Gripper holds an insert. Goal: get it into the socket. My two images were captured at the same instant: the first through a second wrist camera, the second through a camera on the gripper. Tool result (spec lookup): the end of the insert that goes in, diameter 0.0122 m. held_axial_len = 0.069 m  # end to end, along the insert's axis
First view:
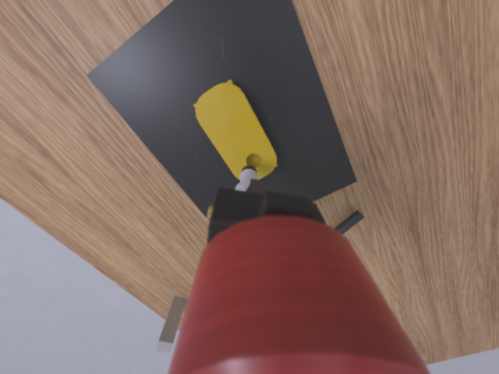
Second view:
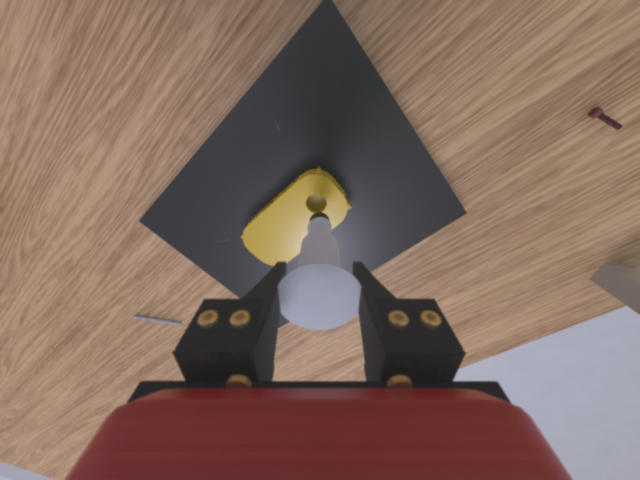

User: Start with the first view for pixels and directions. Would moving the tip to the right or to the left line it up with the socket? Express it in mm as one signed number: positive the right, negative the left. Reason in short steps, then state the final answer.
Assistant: Tip at (249, 171), socket at (254, 161)
Gap along the axis ≈ 18.6 mm
Pushed straight in, it lands at (248, 163)
Its miss has a component of 5.2 px to the left
Scale that way ≈ 1.14 px/mm
Offset = 5.2 / 1.14 = 4.6 mm
So: +4.6
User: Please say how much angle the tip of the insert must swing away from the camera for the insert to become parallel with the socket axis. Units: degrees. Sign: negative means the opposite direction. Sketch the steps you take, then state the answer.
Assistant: If it were straight, the insert would be seen about 22° from end-on
It's seen about 25° from end-on
Its back end leans 25 - 22 = 3° further from the camera, so its tip points nearer to the camera
So: +3
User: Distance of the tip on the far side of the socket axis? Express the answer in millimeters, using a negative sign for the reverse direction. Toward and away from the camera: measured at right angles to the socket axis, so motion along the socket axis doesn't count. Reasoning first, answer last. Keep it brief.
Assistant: The first view: tip at (249, 171), socket at (254, 161)
The second view: tip at (319, 220), socket at (316, 203)
Let g be the gap along the axis, d the offset away from the first view's camera, and s the offset to the right in the first view
s ≈ -4.5 mm
In the first view it looks 8.0 mm out along the axis: 0.33 g + 0.94 d + 0.04 s = 8.0
In the second view it looks 9.9 mm out along the axis: 0.37 g - 0.38 d - 0.85 s = 9.9
Solving: g = 18.6 mm, d = 2.2 mm
So: +2.2
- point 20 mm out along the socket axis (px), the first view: (254, 169)
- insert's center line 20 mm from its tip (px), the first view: (249, 184)
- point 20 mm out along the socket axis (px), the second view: (314, 215)
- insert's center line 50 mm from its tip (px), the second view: (319, 269)
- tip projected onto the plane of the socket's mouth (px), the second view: (320, 209)
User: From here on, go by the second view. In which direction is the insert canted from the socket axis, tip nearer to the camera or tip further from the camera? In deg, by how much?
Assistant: 0°
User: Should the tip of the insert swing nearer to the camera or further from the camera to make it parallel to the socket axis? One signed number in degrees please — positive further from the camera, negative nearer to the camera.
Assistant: 0
